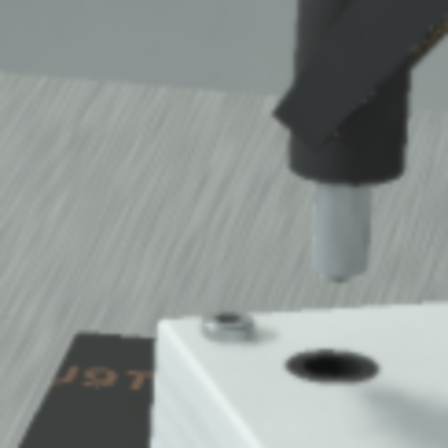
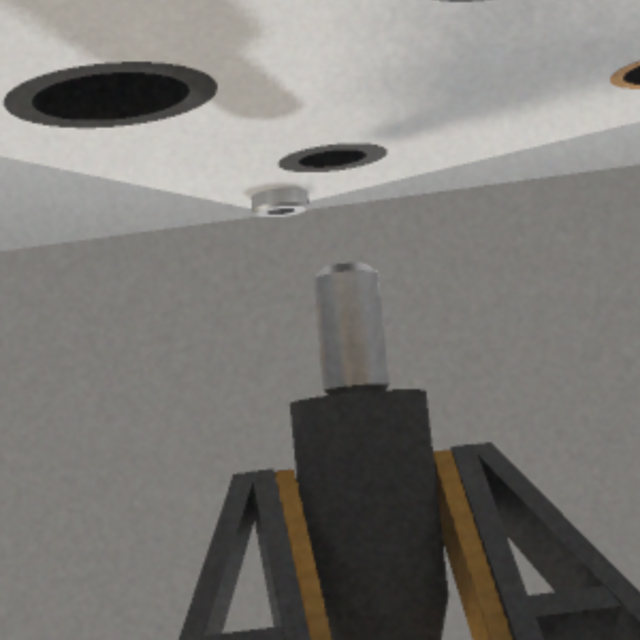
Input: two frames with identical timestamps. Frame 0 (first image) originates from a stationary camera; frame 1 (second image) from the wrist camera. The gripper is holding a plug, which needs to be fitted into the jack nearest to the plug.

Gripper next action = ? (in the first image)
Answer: It's lined up and straight, so guide it straight in.
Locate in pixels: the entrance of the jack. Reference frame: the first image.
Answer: (332, 367)
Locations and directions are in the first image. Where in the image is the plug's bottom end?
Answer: (339, 275)
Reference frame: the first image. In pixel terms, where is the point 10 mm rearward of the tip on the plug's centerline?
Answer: (345, 177)
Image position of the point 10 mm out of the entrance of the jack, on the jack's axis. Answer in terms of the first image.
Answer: (338, 269)
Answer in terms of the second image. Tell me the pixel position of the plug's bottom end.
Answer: (343, 267)
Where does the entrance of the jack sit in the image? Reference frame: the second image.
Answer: (332, 158)
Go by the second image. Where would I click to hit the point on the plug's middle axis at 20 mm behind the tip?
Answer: (368, 507)
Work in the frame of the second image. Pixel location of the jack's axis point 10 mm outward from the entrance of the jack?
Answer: (344, 273)
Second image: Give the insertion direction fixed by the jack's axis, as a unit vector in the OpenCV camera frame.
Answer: [-0.08, -0.99, 0.15]
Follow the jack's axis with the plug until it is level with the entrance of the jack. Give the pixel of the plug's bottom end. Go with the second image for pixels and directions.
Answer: (332, 157)
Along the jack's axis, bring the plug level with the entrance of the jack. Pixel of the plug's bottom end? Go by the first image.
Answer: (333, 367)
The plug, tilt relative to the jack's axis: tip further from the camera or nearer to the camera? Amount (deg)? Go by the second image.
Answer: 0°
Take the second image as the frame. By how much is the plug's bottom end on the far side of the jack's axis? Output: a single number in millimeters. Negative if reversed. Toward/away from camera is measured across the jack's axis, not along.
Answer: -0.1
